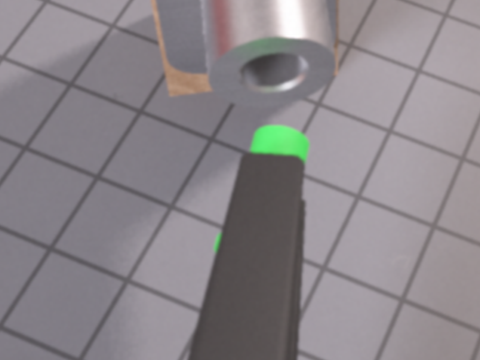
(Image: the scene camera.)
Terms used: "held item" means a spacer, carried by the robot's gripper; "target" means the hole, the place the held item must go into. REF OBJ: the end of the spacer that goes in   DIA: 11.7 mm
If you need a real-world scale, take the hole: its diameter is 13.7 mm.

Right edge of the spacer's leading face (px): (309, 144)
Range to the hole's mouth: 25.6 cm
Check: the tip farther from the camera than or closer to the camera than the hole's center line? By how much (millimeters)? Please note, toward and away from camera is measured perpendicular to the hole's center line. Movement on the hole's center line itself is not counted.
3.8 mm farther
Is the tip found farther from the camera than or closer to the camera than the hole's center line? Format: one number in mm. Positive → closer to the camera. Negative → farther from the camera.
-3.8
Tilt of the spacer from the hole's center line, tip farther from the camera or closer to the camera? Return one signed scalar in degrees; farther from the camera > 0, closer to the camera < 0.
1.7
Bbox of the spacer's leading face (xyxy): [254, 125, 309, 155]
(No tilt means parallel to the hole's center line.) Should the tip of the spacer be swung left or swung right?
It should be swung left.
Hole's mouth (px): (273, 73)
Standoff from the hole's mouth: 14.7 mm
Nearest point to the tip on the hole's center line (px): (280, 131)
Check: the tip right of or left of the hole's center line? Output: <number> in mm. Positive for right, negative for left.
0.0
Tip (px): (281, 140)
